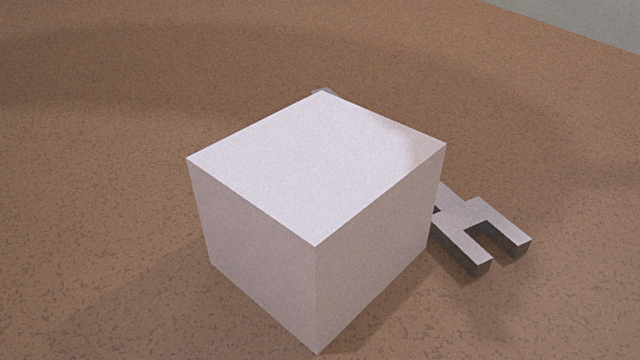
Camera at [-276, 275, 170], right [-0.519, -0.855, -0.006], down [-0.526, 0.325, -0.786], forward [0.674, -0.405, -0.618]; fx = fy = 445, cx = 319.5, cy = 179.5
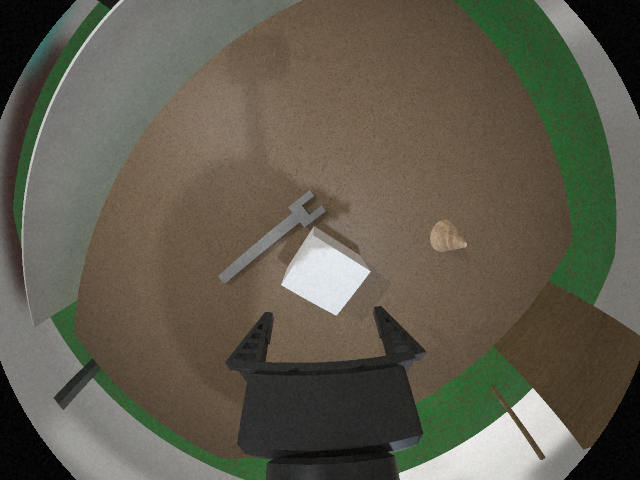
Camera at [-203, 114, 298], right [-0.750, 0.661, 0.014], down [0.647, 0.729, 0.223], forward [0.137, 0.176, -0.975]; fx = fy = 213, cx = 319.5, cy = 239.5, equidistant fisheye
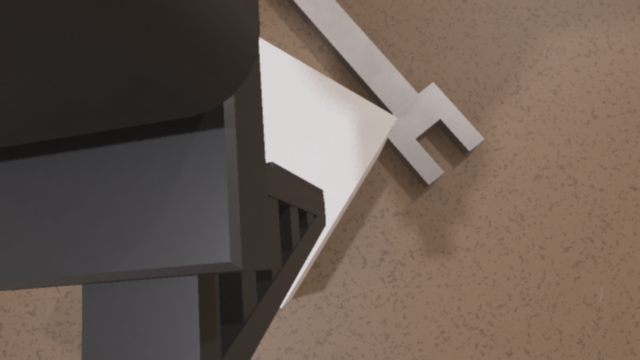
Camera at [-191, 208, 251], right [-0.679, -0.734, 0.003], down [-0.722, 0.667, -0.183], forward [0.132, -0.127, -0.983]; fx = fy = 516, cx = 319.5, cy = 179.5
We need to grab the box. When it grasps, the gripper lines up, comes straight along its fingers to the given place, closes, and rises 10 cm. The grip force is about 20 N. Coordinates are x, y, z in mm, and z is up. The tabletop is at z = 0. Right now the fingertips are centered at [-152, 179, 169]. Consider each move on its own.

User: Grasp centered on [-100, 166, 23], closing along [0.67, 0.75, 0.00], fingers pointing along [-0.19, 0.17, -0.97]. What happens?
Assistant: It slips out as the fingers close.

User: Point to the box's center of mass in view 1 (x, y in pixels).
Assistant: [319, 207]

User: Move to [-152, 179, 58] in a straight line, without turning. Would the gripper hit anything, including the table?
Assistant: Yes
